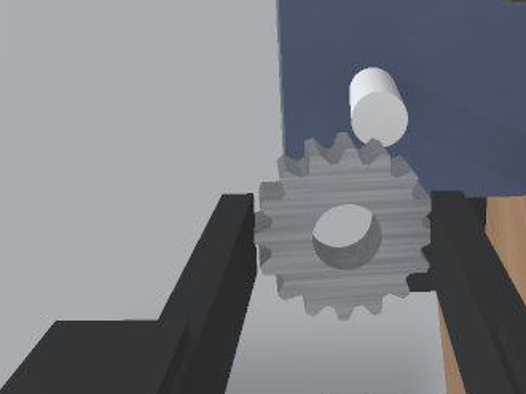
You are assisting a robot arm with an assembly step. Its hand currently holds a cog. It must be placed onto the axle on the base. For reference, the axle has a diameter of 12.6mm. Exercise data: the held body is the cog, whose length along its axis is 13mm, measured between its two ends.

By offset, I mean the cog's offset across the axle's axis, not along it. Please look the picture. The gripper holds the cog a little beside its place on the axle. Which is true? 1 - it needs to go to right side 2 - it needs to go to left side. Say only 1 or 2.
1

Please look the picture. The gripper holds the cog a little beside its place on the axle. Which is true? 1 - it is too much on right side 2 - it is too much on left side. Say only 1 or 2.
2

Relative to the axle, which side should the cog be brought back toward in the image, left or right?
Right

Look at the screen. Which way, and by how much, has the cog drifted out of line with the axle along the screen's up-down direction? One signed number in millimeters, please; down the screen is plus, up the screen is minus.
+19.2 mm

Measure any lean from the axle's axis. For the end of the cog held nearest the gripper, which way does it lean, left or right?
right
